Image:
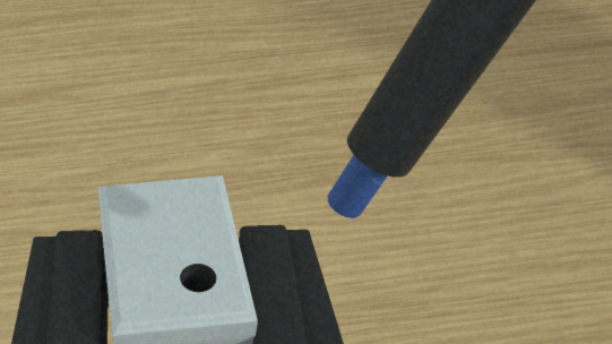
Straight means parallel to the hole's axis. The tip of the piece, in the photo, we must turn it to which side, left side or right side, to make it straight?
right
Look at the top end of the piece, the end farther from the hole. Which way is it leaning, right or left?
Right
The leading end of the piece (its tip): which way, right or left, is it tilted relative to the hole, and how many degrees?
Left, 18°
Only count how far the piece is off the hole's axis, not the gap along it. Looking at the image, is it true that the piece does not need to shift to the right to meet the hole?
Yes
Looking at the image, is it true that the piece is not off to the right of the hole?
No
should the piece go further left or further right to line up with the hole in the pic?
further left
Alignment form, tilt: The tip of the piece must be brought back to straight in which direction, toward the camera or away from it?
The tip must be brought back 9° away from the camera.
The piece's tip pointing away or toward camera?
toward
